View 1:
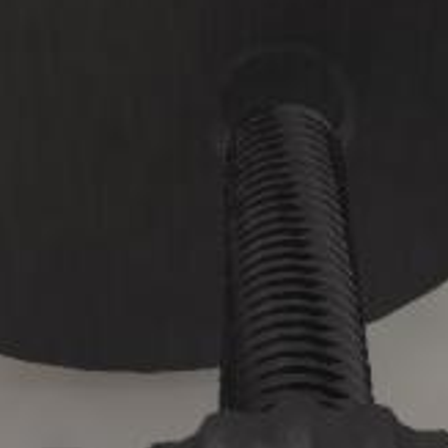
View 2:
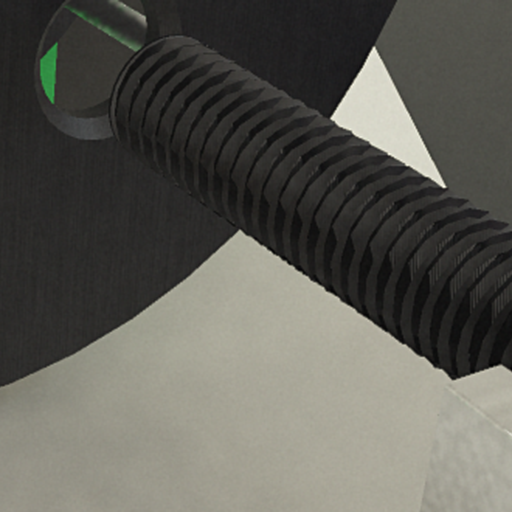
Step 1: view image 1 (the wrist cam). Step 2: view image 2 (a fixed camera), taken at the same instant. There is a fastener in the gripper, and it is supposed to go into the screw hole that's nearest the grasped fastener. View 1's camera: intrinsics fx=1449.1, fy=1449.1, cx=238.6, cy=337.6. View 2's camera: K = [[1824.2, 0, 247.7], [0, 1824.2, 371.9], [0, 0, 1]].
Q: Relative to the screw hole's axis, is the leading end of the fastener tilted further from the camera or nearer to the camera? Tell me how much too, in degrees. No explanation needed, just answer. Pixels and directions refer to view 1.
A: 0 degrees

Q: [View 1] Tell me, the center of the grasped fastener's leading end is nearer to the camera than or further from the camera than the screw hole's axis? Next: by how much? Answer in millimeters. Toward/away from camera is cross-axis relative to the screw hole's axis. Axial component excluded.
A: further, 1 mm

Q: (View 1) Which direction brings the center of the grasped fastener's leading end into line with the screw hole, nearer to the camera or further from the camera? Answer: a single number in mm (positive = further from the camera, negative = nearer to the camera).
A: -1

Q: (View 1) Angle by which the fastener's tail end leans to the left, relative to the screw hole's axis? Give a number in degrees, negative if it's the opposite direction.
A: 0
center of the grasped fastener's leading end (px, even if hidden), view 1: (283, 153)
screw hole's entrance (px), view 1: (281, 114)
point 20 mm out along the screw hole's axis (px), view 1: (285, 181)
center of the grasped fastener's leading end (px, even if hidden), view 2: (161, 95)
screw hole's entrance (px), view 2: (110, 57)
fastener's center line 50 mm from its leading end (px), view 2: (445, 278)
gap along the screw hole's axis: 11 mm
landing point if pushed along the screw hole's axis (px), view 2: (109, 62)
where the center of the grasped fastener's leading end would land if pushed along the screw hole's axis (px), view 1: (281, 118)
